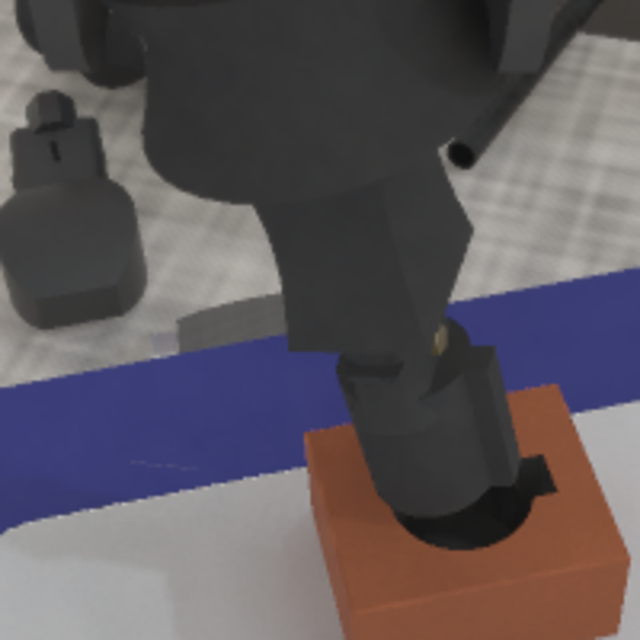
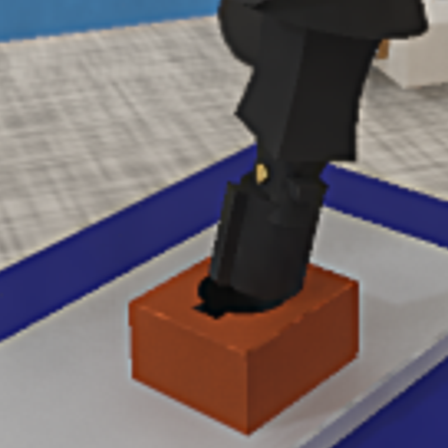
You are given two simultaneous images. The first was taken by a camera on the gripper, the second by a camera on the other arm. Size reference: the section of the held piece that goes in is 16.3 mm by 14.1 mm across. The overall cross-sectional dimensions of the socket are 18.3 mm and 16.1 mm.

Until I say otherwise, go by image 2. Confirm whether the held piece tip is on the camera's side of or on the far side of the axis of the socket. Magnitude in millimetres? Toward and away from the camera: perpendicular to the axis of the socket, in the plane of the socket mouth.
Far side, 0.4 mm
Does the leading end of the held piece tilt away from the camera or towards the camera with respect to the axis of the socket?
Towards
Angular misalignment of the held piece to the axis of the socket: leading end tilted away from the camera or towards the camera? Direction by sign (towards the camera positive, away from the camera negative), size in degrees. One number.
2
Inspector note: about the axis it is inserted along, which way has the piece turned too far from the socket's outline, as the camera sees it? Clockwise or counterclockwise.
clockwise
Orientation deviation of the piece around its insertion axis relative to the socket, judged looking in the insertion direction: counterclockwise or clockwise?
clockwise
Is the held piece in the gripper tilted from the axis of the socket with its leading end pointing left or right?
Left
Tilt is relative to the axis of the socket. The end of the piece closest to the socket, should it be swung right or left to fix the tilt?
It should be swung right.
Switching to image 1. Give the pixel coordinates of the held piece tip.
(436,471)
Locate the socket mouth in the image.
(460,490)
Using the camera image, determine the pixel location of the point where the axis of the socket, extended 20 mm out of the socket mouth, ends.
(463,368)
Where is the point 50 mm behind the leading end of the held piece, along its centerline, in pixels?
(323,82)
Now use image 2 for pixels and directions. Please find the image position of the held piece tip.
(261,280)
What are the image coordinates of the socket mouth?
(244,289)
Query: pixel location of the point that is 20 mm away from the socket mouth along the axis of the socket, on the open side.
(241,182)
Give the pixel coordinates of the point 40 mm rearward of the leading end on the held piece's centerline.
(311,59)
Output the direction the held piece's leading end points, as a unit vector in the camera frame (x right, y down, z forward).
[-0.18, 0.95, 0.27]
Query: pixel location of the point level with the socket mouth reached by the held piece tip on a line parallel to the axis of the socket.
(261,288)
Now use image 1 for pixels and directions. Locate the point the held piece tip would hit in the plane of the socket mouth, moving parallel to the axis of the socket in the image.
(436,480)
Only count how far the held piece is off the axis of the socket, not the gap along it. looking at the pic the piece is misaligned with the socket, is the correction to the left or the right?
to the right
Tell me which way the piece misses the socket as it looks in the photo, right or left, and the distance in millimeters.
Left, 2.7 millimeters
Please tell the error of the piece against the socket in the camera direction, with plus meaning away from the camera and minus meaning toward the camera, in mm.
+1.4 mm
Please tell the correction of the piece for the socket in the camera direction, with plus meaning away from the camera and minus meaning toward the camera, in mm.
-1.4 mm
